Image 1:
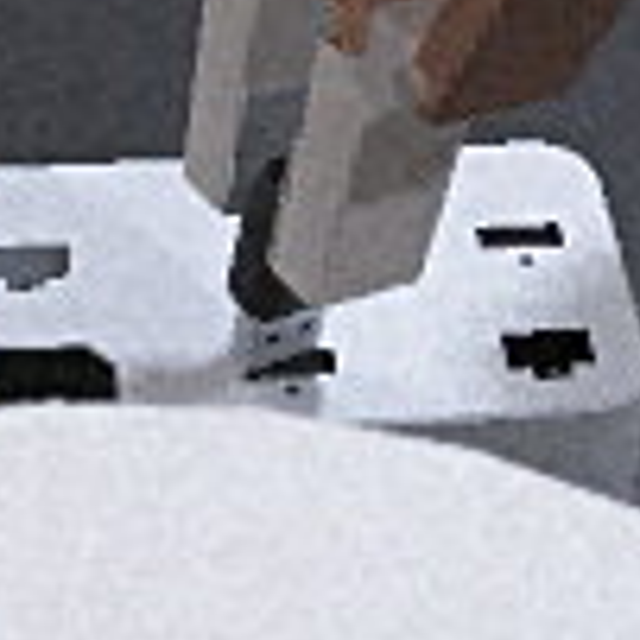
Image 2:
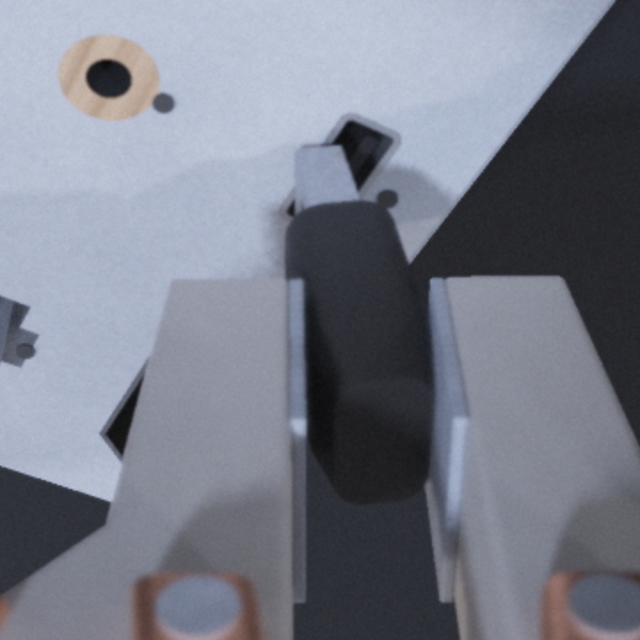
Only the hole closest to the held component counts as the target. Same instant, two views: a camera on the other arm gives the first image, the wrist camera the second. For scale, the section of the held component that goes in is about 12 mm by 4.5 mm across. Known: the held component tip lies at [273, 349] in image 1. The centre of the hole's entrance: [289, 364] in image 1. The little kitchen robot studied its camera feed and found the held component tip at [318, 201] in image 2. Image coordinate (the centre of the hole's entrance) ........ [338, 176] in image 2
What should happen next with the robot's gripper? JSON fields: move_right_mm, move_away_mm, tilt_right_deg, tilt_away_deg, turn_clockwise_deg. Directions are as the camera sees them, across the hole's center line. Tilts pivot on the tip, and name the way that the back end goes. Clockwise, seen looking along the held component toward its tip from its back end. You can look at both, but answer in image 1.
{"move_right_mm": 2.2, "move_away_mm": -0.8, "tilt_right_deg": -9, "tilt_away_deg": 3, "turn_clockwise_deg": 28}
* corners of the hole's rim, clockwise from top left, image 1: [241, 353], [334, 348], [337, 374], [244, 379]
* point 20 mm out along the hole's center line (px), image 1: [291, 252]
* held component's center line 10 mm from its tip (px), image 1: [285, 298]
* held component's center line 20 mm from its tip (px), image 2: [353, 333]
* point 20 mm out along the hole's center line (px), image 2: [344, 323]
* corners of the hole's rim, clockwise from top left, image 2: [348, 117], [396, 138], [329, 232], [284, 213]
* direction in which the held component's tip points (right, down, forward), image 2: [-0.12, -0.63, 0.76]
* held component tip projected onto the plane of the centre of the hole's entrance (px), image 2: [318, 188]
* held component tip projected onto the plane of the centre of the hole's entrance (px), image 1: [273, 359]
